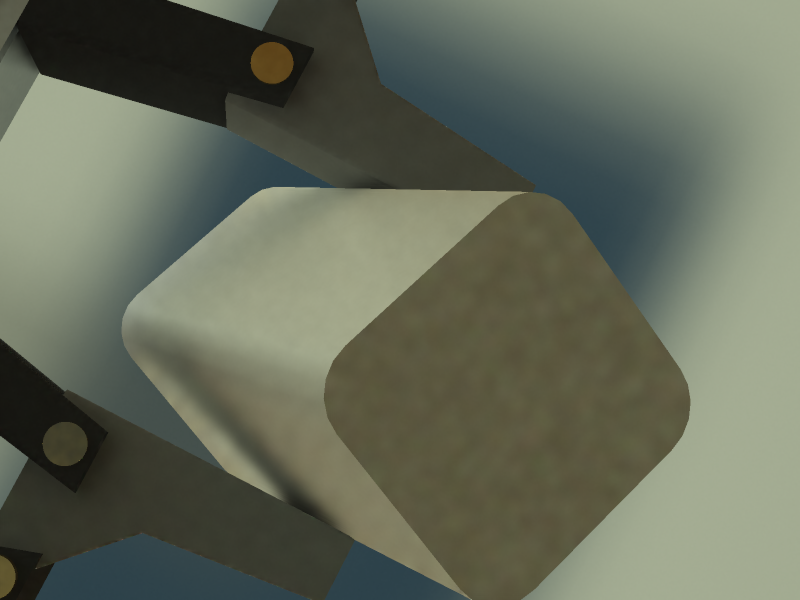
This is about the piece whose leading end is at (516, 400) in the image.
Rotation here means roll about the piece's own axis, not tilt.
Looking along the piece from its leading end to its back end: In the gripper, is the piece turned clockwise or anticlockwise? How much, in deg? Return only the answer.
Clockwise, 21 degrees
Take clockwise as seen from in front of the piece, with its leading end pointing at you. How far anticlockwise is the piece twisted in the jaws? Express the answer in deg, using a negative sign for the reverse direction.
-21
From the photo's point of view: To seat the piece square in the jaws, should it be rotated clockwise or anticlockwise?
Anticlockwise
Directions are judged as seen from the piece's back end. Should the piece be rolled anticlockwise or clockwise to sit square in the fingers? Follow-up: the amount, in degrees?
Clockwise, 21 degrees
